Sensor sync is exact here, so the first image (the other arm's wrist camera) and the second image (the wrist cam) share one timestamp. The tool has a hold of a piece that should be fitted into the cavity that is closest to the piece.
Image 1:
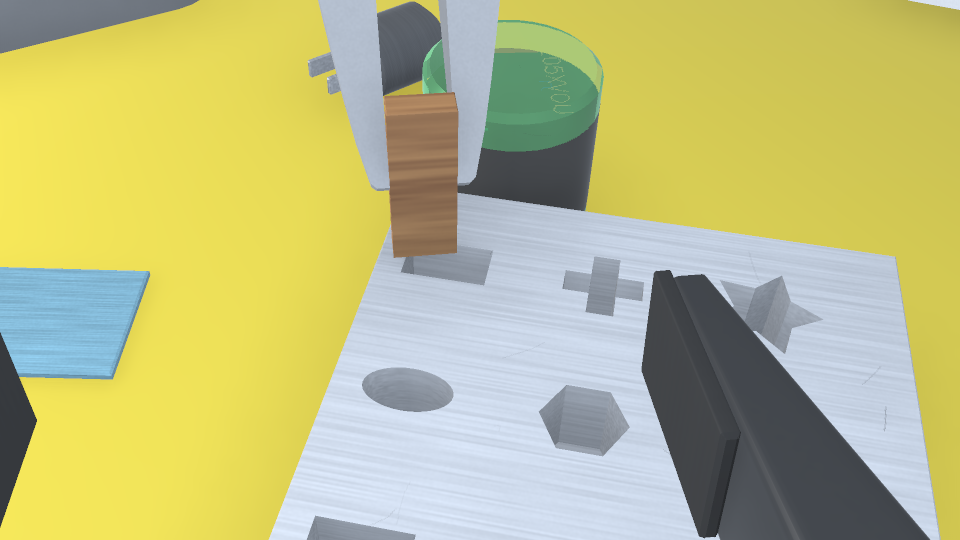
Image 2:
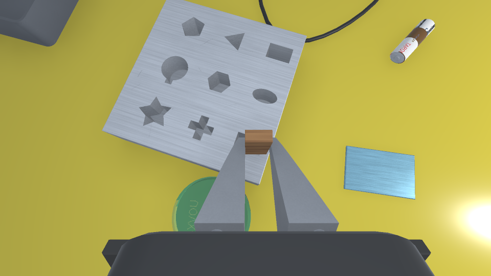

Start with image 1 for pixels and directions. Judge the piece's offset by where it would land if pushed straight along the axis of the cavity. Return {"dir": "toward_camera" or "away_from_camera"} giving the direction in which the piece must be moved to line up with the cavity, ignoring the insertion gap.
{"dir": "toward_camera"}
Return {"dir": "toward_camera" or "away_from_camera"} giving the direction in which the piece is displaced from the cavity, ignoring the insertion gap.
{"dir": "away_from_camera"}
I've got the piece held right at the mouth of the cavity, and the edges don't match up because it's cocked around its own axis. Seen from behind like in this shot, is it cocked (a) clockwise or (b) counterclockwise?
b
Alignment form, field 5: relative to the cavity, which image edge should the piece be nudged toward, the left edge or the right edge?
Right edge
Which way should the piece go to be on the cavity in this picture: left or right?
right
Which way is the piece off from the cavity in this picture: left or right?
left
